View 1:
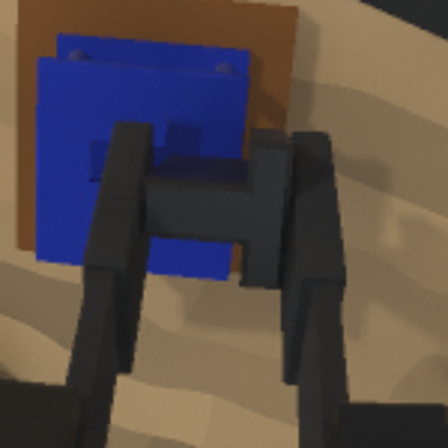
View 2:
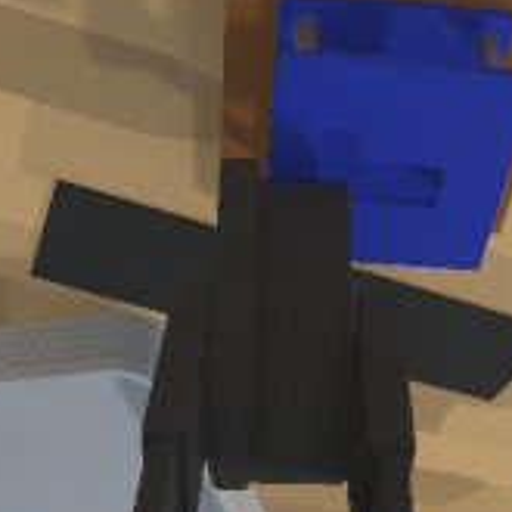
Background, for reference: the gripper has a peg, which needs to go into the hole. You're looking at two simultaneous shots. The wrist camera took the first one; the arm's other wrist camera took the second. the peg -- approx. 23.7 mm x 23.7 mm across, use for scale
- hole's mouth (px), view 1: [144, 166]
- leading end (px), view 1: [225, 179]
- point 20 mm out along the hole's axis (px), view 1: [133, 204]
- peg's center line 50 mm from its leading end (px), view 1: [215, 208]
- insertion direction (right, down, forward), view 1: [0.07, -0.31, 0.95]
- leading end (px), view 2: [284, 189]
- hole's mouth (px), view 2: [379, 183]
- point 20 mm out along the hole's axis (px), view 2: [384, 258]
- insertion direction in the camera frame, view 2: [0.05, -0.72, 0.69]
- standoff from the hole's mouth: 3 mm
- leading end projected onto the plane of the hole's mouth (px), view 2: [284, 178]
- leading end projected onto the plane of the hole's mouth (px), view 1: [225, 173]
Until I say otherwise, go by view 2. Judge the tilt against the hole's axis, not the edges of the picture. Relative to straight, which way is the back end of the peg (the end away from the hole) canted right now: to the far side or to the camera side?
Far side
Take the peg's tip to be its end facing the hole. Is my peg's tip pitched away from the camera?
No.
